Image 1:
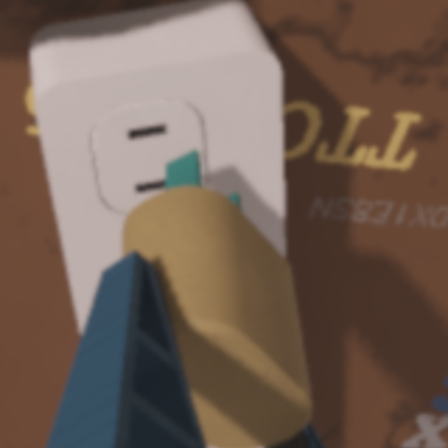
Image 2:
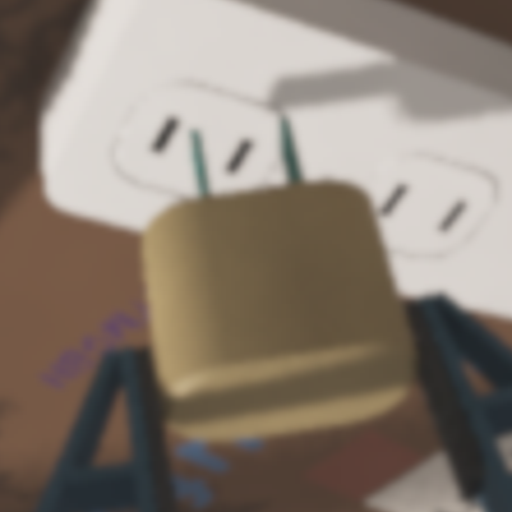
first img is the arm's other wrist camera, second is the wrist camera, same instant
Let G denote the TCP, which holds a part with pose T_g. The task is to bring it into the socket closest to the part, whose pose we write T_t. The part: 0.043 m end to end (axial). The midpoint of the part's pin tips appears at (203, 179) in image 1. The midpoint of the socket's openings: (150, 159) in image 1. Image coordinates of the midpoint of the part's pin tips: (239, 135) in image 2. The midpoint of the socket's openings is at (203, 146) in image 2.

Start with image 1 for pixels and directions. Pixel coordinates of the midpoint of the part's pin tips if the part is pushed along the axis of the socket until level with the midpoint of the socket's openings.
(195, 154)
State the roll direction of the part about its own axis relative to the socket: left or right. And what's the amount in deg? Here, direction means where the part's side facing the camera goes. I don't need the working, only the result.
Left, 31°
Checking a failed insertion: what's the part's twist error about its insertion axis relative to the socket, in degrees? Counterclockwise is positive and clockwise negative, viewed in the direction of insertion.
31°
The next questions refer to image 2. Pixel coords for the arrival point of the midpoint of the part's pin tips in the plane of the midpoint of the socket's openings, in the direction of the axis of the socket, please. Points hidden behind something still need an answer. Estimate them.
(230, 106)
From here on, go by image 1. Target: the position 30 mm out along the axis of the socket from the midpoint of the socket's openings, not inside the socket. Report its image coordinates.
(182, 278)
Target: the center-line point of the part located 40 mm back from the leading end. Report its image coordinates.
(215, 377)
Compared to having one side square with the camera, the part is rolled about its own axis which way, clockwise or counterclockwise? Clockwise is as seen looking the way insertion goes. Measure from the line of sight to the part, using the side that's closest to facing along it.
Counterclockwise
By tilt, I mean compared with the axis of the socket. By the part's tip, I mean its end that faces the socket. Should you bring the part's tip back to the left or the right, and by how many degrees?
The left, 10°
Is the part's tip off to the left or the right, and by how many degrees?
The right, 10°
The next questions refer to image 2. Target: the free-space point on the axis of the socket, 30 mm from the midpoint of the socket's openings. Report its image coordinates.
(237, 287)
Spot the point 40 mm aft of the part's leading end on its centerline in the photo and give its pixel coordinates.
(288, 381)
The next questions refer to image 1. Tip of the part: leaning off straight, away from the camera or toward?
Toward
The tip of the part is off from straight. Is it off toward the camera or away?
toward
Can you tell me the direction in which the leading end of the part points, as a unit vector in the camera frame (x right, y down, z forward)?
[0.06, -0.59, 0.81]
